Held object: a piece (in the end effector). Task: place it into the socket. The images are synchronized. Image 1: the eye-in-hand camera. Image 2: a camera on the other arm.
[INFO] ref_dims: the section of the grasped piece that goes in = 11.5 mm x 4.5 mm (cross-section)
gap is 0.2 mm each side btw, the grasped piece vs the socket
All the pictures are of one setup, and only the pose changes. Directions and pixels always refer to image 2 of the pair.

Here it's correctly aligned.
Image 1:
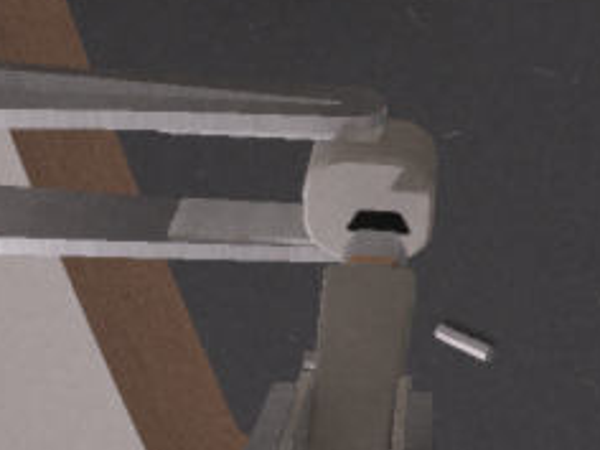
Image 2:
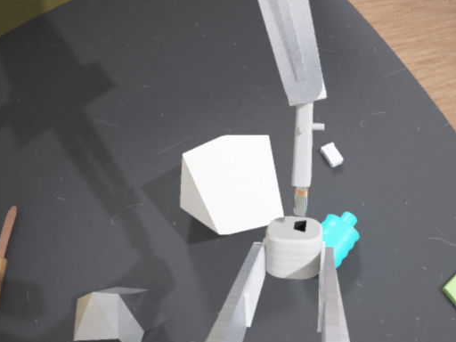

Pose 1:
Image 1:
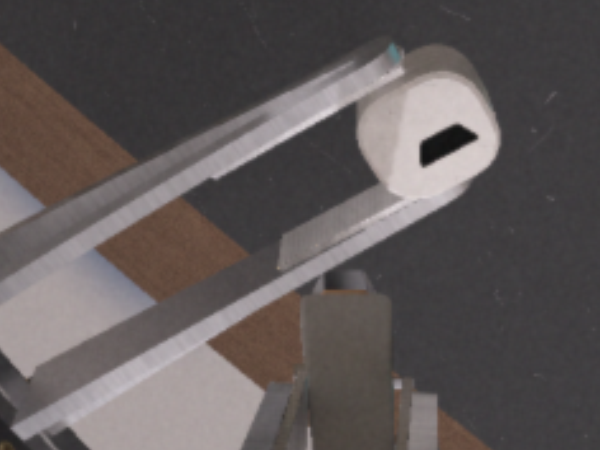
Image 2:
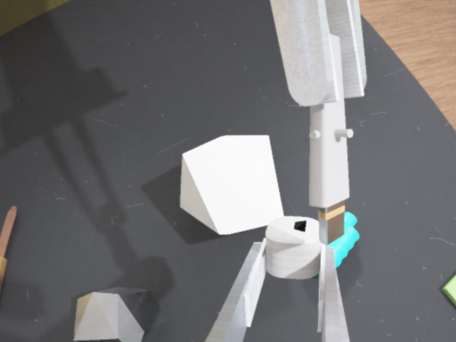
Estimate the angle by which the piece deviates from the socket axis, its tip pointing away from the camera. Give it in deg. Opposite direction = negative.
-5
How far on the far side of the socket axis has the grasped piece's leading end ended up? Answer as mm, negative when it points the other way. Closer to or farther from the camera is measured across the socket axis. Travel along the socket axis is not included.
-28
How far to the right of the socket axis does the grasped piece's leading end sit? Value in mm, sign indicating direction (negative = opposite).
11
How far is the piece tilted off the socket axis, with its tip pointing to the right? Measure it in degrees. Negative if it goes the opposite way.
4
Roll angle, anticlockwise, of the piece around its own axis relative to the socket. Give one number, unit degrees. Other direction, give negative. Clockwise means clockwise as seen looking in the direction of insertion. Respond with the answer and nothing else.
-32
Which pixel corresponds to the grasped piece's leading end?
[330, 239]
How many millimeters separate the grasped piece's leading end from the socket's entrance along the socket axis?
8 mm
